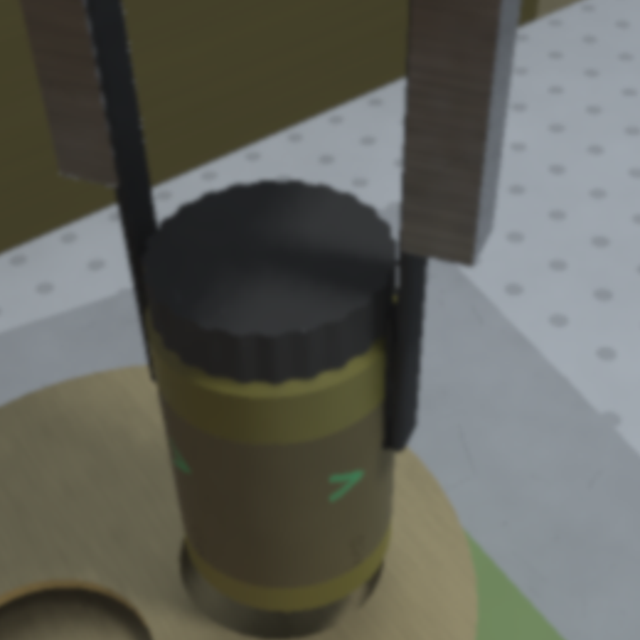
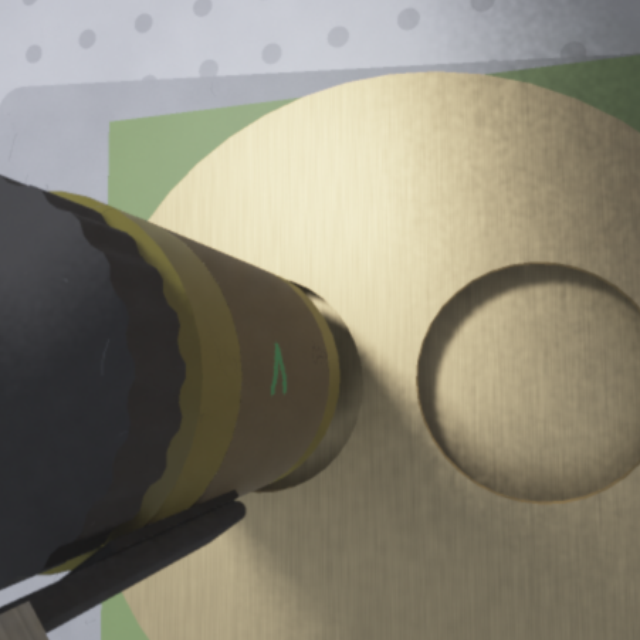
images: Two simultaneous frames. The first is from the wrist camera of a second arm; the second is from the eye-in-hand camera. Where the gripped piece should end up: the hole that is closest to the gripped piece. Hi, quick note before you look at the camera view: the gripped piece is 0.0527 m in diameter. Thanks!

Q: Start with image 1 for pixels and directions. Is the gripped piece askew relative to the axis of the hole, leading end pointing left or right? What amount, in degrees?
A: 0°
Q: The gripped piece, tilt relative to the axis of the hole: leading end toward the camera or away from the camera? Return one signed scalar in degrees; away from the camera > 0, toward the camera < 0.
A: 0
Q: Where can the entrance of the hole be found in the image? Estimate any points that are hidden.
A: (281, 553)
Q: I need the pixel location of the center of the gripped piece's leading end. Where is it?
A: (288, 530)
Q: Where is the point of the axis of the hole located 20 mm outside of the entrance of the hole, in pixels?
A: (277, 504)
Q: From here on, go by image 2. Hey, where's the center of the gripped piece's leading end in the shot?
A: (235, 376)
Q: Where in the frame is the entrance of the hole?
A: (257, 383)
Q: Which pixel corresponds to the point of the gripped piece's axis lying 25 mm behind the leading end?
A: (187, 377)
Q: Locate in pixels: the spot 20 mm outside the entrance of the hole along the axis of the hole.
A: (225, 384)
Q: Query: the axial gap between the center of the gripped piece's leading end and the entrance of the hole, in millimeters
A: 10.1
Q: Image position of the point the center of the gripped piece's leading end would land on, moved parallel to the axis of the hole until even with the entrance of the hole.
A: (250, 376)
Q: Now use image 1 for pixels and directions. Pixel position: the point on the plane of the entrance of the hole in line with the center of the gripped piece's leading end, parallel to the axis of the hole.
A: (290, 554)
